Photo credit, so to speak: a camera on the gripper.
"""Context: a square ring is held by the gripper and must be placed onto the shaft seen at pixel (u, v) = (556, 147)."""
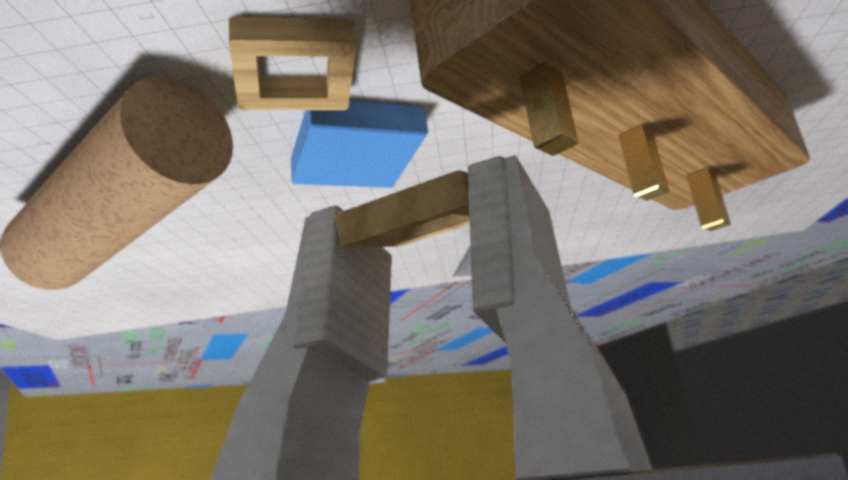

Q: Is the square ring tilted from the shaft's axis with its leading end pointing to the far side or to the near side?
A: Near side

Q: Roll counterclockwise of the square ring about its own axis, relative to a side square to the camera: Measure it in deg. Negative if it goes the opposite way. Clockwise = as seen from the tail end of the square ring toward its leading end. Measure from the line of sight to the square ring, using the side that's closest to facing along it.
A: 21.2

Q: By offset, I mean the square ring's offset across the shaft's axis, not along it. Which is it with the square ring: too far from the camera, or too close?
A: Too far from the camera, 1.5 mm.

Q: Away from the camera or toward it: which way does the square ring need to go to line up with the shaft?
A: toward

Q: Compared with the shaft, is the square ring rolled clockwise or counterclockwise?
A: Clockwise

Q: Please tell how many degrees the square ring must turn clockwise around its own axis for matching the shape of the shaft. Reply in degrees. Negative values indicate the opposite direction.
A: -17.9

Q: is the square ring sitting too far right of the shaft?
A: no

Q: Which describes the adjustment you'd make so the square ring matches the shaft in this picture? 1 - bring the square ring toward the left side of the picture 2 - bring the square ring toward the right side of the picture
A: 2
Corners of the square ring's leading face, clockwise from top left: (330, 214), (459, 168), (502, 182), (392, 220)
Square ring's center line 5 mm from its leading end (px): (427, 220)
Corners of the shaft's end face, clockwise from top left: (537, 149), (561, 137), (576, 145), (552, 156)
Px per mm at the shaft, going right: 4.9
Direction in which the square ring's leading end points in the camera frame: [-0.26, -0.96, 0.12]
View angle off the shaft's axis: 63.9°
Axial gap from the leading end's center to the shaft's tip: 5.2 mm
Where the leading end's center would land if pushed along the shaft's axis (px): (418, 176)
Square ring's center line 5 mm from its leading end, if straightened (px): (424, 219)
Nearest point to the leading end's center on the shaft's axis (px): (561, 169)
